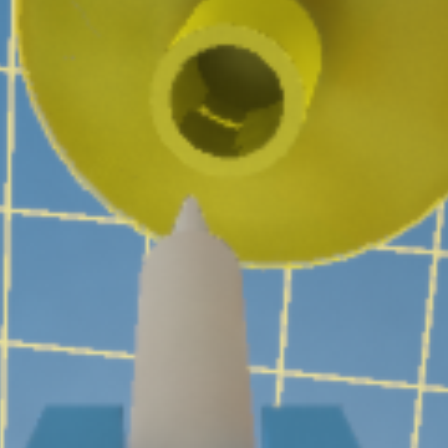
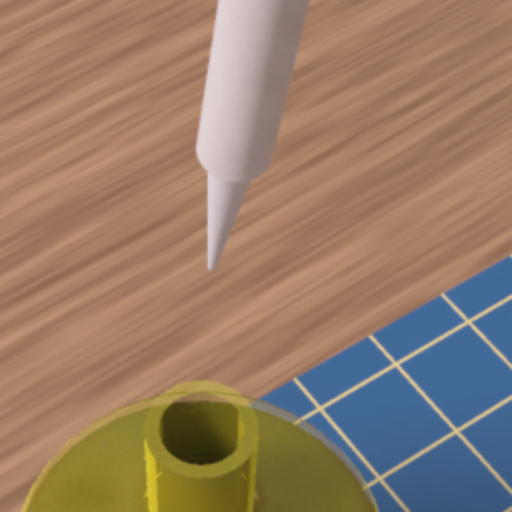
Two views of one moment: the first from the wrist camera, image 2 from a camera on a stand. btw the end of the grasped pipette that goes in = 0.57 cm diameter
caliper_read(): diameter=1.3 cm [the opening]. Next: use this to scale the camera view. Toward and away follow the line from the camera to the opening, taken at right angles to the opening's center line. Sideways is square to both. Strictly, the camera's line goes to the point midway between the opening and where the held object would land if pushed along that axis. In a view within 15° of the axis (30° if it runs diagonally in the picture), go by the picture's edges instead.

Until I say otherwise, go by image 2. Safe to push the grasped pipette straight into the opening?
No. Swing the grasped pipette's back end 6° to the left and 6° away from the viewer, pivoting on its tip. Then slide it straight in.
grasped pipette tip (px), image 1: (190, 202)
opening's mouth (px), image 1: (227, 102)
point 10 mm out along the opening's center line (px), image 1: (215, 124)
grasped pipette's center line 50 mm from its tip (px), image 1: (191, 393)
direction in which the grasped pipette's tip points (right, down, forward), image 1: [0.00, -0.37, 0.93]
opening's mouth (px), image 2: (201, 428)
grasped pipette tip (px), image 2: (211, 266)
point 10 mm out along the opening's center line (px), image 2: (201, 392)
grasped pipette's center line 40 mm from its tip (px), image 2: (254, 47)
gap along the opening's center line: 40.4 mm
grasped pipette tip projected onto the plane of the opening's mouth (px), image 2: (209, 433)
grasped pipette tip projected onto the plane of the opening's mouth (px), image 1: (240, 99)
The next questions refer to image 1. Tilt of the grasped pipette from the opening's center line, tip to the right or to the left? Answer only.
left
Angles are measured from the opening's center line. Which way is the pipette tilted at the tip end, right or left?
Left
